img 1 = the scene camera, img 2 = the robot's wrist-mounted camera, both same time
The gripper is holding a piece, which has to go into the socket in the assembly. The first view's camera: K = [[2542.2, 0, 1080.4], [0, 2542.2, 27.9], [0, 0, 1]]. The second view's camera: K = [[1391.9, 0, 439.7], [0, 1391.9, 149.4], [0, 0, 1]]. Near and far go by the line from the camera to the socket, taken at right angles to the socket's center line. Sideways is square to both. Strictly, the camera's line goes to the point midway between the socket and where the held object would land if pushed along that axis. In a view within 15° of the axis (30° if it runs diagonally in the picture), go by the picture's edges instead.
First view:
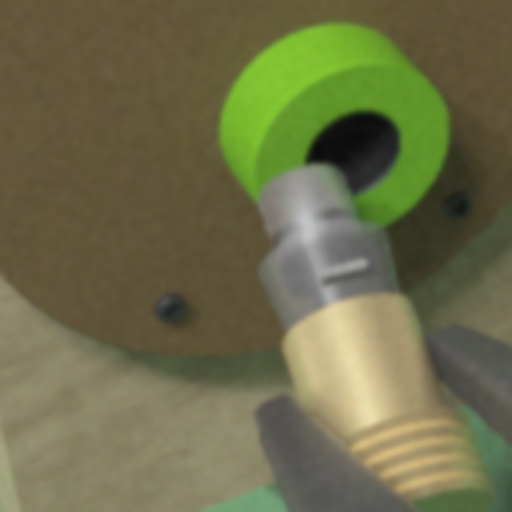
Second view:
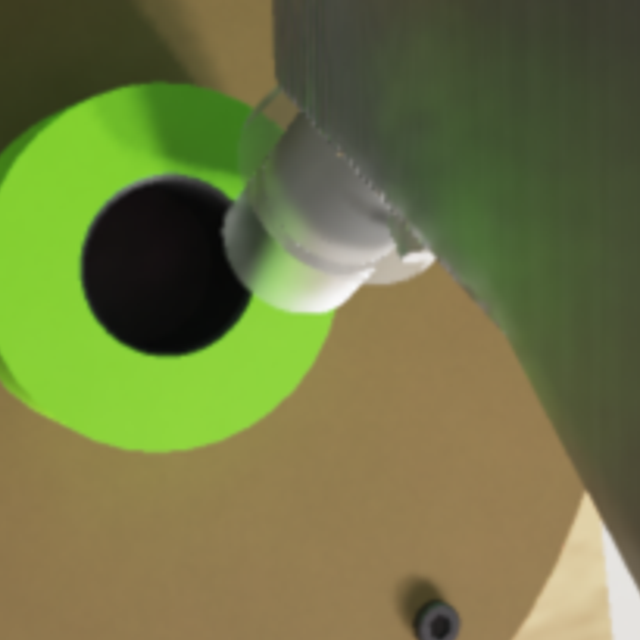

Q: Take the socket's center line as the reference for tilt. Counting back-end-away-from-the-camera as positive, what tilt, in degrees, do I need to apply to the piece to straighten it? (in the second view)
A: -4 degrees

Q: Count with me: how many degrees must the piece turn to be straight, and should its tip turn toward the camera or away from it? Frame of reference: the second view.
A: 4 degrees, away from the camera.

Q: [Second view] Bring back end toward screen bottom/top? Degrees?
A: Toward screen bottom, 28°

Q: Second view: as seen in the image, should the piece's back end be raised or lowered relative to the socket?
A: it should be lowered.

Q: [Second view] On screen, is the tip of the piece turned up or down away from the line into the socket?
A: down

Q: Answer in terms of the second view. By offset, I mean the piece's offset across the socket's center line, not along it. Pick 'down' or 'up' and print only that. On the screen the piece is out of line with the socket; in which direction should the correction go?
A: down

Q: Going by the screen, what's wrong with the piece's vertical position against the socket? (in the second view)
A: It's high

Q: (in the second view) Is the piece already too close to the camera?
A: No
